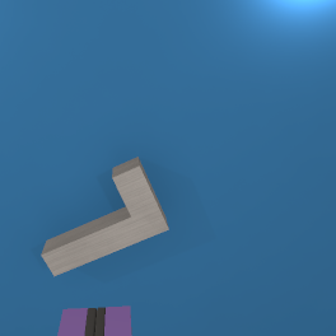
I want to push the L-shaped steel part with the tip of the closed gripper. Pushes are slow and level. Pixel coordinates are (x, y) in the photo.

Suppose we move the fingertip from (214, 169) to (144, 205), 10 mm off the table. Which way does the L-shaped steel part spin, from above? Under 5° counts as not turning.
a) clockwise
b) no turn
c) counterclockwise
b
